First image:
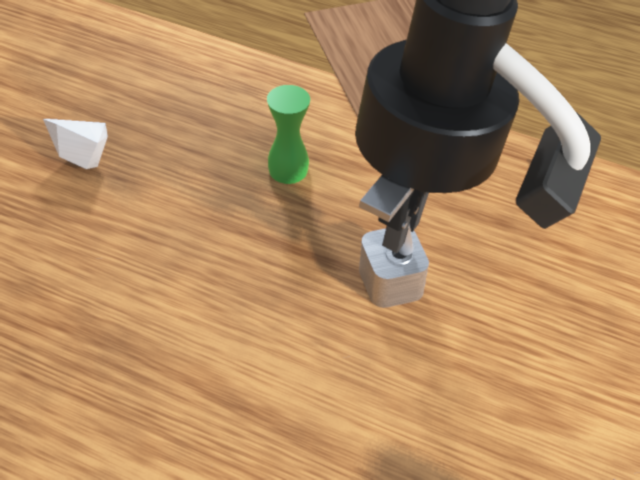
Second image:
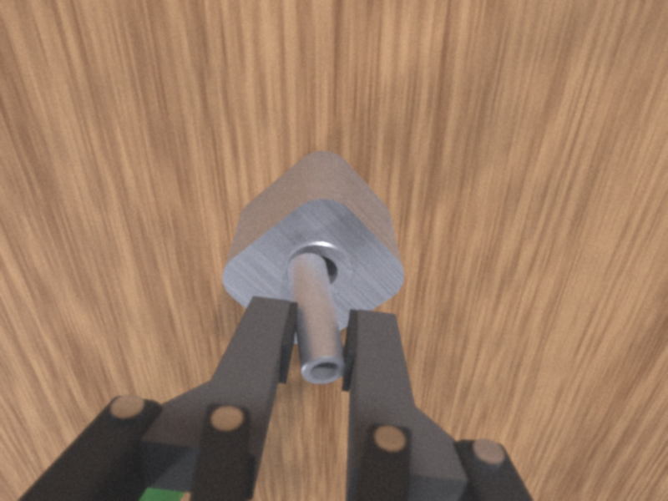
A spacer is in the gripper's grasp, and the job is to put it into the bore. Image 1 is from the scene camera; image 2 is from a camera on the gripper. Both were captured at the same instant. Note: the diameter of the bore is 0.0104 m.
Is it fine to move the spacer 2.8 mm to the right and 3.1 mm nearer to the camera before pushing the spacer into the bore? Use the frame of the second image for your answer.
No. That move goes the wrong way. Tilt the spacer's back end 9° to the left and 9° nearer to the camera, pivoting on its leading end. Move the spacer 2.8 mm to the right and 3.1 mm further from the camera. Then slide it straight in.
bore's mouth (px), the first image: (399, 253)
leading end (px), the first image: (406, 249)
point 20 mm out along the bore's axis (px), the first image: (402, 232)
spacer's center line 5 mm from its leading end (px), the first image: (405, 244)
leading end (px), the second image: (306, 267)
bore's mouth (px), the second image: (317, 272)
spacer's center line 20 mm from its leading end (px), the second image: (317, 330)
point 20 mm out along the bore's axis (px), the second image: (316, 324)
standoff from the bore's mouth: 2.4 mm
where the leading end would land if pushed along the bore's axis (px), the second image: (307, 262)
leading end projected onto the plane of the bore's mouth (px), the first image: (405, 251)
